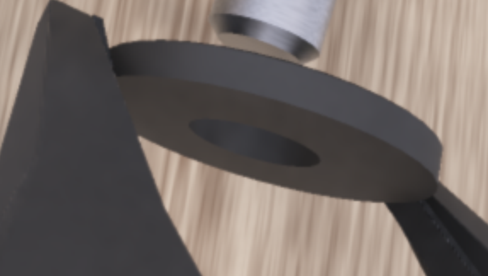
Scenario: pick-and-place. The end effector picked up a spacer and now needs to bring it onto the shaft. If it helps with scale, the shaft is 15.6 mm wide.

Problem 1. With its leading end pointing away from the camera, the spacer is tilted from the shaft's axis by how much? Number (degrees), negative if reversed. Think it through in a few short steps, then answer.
Leading end at [260, 108]
10 mm back along its center line: [243, 184]
If it were straight, that would be at [237, 183]
The difference has a component of 0.7 px towards the camera
At about 0.89 px/mm, that's 0.7 / 0.89 = 0.8 mm
Its rear end leans asin(0.8 / 10) = 5° that way, so its leading end points away from the camera
So: 5

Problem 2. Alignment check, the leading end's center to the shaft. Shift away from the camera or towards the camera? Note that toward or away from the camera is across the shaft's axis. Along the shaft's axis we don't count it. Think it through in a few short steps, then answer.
Leading end at [260, 108], shaft at [258, 50]
Gap along the axis ≈ 8.0 mm
Pushed straight on, it lands at [278, 51]
Its miss has a component of 6.2 px towards the camera
Scale that way ≈ 1.81 px/mm
Offset = 6.2 / 1.81 = 3.4 mm
So: Away

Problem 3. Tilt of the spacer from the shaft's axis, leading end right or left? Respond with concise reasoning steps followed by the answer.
Leading end at [260, 108]
10 mm back along its center line: [243, 184]
If it were straight, that would be at [237, 183]
The difference has a component of 6.4 px right
At about 8.29 px/mm, that's 6.4 / 8.29 = 0.8 mm
Its rear end leans asin(0.8 / 10) = 5° that way, so its leading end points left
So: Left

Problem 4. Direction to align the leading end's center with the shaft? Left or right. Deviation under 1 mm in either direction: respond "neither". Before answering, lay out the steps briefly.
Leading end at [260, 108], shaft at [258, 50]
Gap along the axis ≈ 8.0 mm
Pushed straight on, it lands at [278, 51]
Its miss has a component of 19.5 px right
Scale that way ≈ 7.72 px/mm
Offset = 19.5 / 7.72 = 2.5 mm
So: Left
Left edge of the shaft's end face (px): [217, 36]
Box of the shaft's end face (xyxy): [217, 33, 300, 67]
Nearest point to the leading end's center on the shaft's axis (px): [240, 106]
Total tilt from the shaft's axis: 7 degrees
